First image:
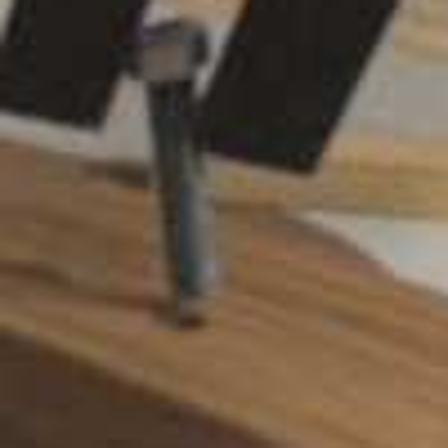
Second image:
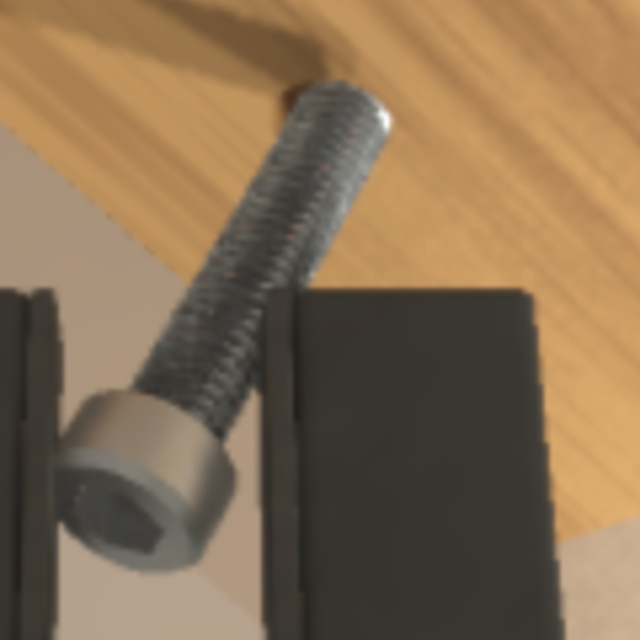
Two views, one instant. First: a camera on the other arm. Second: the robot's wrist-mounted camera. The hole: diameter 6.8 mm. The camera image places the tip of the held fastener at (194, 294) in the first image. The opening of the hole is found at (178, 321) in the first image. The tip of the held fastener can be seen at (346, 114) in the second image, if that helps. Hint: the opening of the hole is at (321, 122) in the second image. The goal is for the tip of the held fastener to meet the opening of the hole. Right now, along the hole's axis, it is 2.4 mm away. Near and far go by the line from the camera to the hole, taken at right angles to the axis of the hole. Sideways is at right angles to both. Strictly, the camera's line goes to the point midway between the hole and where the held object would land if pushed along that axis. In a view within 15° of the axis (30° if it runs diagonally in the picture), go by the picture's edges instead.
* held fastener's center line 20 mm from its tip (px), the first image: (176, 134)
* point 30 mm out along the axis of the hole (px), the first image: (221, 69)
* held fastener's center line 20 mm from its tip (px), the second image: (216, 344)
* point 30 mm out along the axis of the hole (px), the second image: (257, 507)
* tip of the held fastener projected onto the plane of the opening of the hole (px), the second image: (350, 89)
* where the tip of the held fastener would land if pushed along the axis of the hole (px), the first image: (191, 312)
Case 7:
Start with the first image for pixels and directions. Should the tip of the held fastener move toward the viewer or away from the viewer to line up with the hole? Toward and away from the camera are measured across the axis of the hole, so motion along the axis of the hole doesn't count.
toward
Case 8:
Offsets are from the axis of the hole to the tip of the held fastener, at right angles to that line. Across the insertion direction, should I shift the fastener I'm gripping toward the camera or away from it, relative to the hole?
I should shift it toward the camera.
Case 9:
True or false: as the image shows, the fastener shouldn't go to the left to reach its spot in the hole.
False
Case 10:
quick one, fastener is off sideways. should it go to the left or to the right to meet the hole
to the left
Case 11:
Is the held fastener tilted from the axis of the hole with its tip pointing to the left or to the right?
right
